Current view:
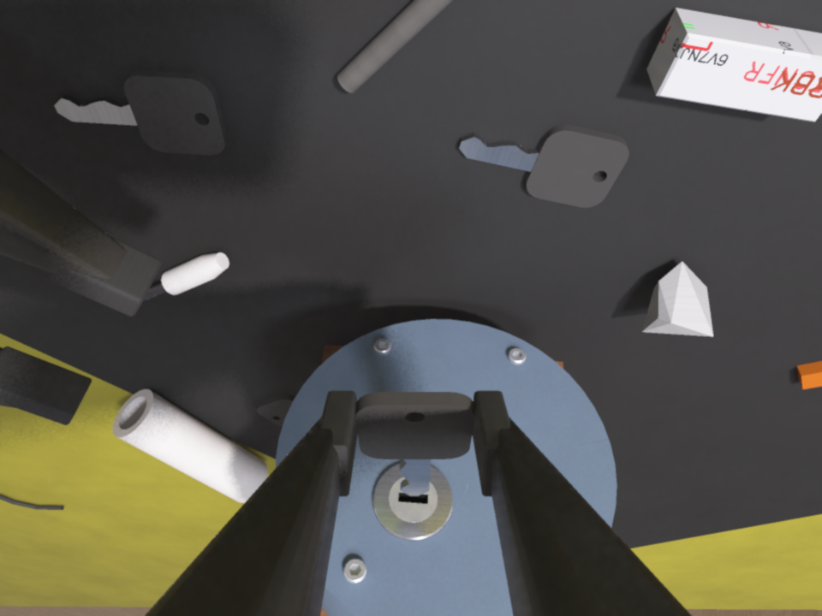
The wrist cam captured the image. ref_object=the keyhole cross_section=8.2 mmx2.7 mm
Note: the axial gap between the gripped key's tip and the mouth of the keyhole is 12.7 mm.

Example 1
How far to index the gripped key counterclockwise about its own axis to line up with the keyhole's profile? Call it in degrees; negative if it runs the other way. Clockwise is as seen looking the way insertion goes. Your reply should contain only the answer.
-4
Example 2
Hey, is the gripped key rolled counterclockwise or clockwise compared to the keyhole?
counterclockwise
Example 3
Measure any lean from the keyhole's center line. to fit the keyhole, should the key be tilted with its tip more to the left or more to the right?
left
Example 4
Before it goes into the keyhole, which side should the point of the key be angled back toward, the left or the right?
It should be angled back toward the left.
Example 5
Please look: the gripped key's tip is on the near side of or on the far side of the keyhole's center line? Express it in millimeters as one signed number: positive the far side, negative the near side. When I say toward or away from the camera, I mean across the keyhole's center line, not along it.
-3.4
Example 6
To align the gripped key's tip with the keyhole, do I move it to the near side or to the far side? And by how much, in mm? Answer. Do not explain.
3.4 mm to the far side
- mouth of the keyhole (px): (413, 498)
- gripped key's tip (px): (414, 491)
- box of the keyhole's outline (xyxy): [398, 492, 428, 504]
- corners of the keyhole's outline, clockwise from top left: (398, 492), (428, 494), (427, 504), (398, 501)
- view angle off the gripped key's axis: 22°
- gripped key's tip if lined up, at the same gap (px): (414, 479)
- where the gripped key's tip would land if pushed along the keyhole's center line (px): (412, 510)
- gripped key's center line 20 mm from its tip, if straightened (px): (417, 457)
